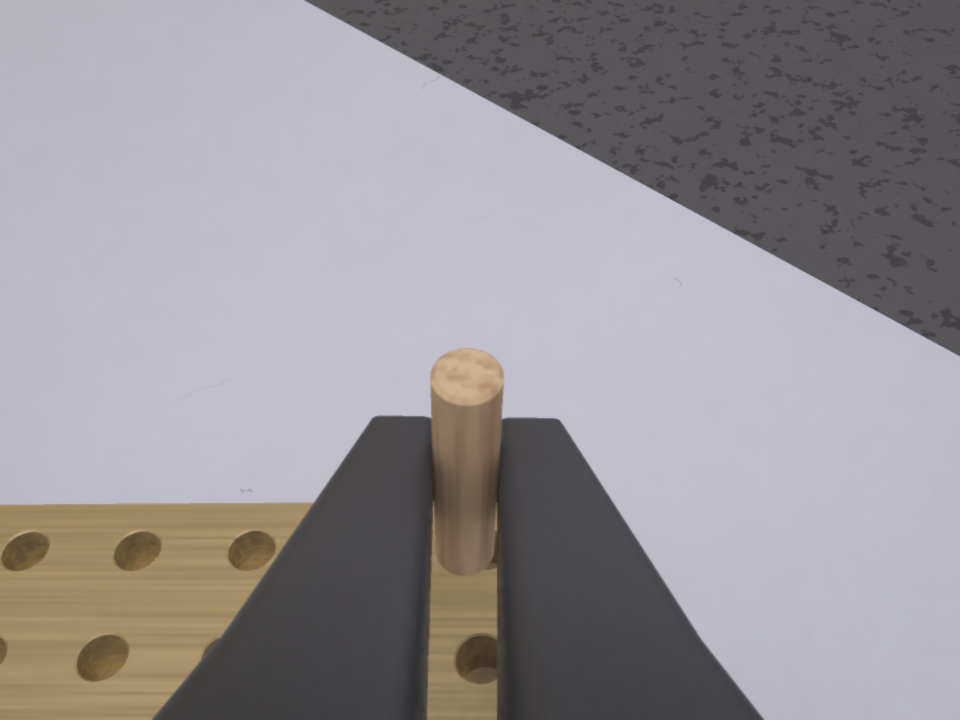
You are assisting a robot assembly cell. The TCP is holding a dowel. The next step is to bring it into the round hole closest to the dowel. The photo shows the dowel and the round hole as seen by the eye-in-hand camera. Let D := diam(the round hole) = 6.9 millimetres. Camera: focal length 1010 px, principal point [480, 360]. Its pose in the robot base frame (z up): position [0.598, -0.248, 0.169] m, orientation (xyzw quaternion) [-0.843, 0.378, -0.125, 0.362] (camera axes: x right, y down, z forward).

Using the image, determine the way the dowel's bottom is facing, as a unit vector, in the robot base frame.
[0.01, 0.12, -0.99]
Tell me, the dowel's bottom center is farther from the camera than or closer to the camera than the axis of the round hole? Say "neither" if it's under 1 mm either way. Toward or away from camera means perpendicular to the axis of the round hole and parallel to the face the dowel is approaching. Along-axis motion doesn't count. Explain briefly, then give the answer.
Bottom at [464, 551], round hole at [481, 658]
Gap along the axis ≈ 30.8 mm
Pushed straight in, it lands at [482, 688]
Its miss has a component of 29.9 px closer to the camera
Scale that way ≈ 7.11 px/mm
Offset = 29.9 / 7.11 = 4.2 mm
So: closer
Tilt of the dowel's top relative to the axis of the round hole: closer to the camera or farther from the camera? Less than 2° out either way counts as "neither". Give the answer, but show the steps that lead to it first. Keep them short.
Bottom at [464, 551]
30 mm back along its center line: [467, 374]
If it were straight, that would be at [438, 352]
The difference has a component of 23.6 px closer to the camera
At about 8.31 px/mm, that's 23.6 / 8.31 = 2.8 mm
Its top leans asin(2.8 / 30) = 5° that way, so its bottom points farther from the camera
So: closer
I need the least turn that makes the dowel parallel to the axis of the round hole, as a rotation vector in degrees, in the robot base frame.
[-7, 0, 0]
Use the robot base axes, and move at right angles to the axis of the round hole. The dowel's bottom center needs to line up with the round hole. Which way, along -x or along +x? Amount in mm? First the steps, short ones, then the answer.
Move right ≈ 0.4 mm, along [0.76, -0.64, 0.00]
Move farther from the camera ≈ 4.2 mm, along [0.64, 0.76, 0.00]
x: 0.4 × 0.76 + 4.2 × 0.64 = 3.0 mm
So: 3.0 mm +x
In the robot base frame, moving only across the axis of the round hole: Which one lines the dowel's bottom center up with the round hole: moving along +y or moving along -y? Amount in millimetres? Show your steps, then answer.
Move right ≈ 0.4 mm, along [0.76, -0.64, 0.00]
Move farther from the camera ≈ 4.2 mm, along [0.64, 0.76, 0.00]
y: 0.4 × -0.64 + 4.2 × 0.76 = 2.9 mm
So: 2.9 mm +y
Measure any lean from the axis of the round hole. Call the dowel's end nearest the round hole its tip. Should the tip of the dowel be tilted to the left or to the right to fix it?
The tip should be tilted to the right.
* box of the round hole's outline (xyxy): [455, 634, 506, 682]
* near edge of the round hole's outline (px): [484, 682]
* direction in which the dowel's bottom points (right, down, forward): [-0.02, 0.64, 0.77]
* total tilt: 7°
